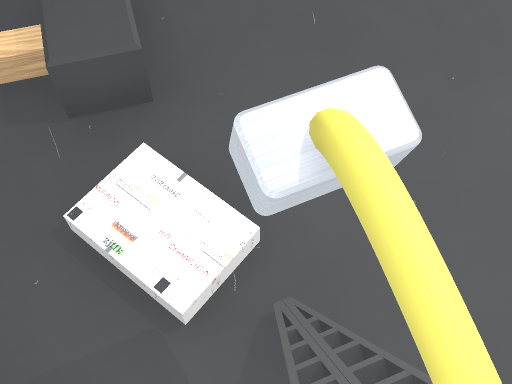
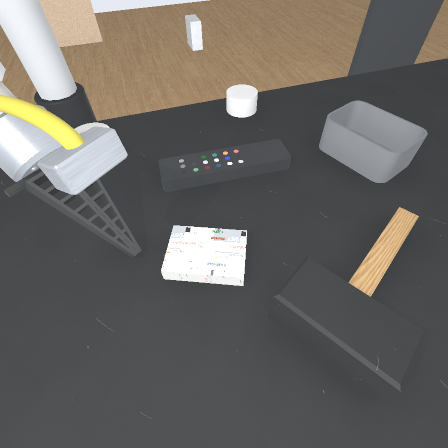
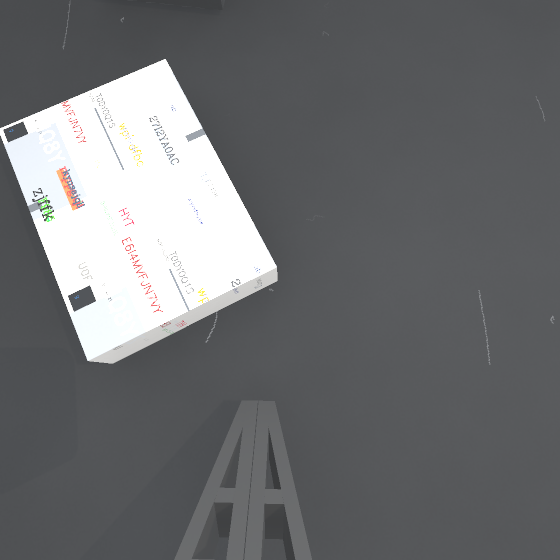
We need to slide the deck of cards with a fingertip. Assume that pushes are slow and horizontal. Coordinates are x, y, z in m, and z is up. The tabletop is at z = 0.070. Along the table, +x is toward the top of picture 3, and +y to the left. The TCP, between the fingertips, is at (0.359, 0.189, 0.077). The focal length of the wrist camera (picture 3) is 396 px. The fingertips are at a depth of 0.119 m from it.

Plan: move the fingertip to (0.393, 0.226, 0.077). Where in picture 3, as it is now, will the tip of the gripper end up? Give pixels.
(145, 303)

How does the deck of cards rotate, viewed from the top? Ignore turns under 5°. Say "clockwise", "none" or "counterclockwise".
clockwise

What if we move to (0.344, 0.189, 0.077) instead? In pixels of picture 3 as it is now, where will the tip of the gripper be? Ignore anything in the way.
(258, 469)
